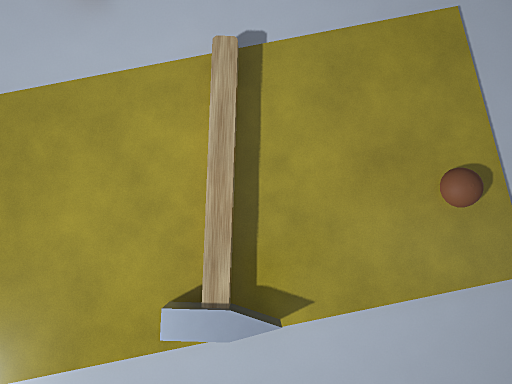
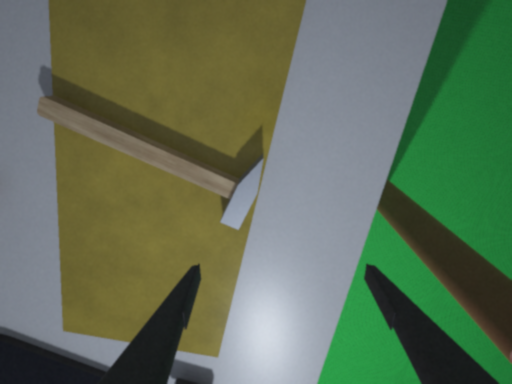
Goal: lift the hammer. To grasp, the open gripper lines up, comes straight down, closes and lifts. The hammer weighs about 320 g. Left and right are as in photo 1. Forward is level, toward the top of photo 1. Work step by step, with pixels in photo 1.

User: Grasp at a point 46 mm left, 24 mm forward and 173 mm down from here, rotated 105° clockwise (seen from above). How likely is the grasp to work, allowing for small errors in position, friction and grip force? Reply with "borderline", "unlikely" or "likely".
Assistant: Open fingertips: [156, 317] and [263, 299]
Their height above the table: 18 mm
Way in: clear.
The fingers overlap it by 4 mm from their tips.
They meet a corner or a slope.
That's too steep for friction to hold.
Answer: unlikely
